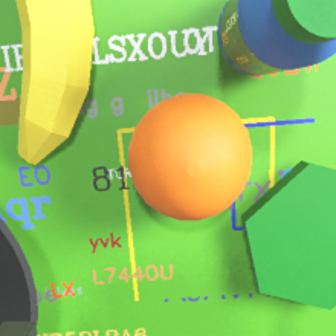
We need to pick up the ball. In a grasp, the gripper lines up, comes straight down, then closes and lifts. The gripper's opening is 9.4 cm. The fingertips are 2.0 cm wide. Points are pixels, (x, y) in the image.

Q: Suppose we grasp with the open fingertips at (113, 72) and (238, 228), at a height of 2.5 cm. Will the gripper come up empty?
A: No.
